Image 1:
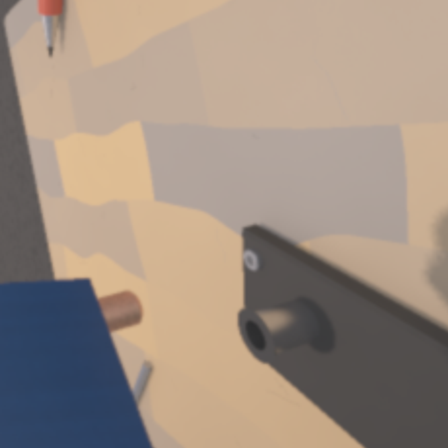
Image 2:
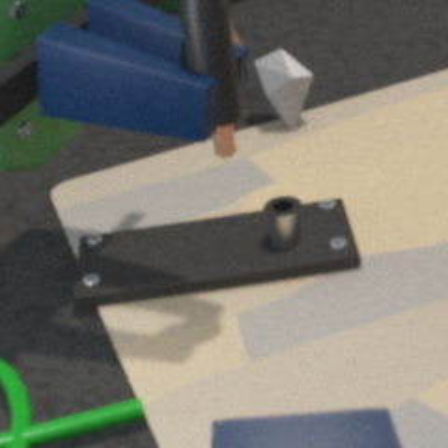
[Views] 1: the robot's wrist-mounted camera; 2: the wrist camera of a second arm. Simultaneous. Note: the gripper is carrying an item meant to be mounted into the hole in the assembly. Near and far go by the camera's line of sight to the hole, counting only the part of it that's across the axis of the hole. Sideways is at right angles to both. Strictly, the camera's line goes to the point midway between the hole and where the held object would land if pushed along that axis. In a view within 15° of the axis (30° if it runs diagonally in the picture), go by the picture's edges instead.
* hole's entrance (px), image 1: (255, 335)
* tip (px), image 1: (137, 305)
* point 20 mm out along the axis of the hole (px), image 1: (171, 361)
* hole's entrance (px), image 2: (282, 206)
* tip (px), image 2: (226, 154)
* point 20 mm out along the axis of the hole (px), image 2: (274, 146)
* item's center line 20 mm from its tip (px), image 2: (215, 83)
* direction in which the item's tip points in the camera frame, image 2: [0.14, 0.89, 0.43]
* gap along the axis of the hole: 33 mm
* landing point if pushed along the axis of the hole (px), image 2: (243, 261)
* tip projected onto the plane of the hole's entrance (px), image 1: (306, 257)
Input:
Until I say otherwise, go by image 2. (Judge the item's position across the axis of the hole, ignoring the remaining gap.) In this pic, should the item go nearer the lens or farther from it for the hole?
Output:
Farther
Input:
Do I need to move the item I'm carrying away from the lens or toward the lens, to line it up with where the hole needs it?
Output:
I need to move it away from the lens.
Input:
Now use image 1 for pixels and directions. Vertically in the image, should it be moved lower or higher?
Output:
Lower
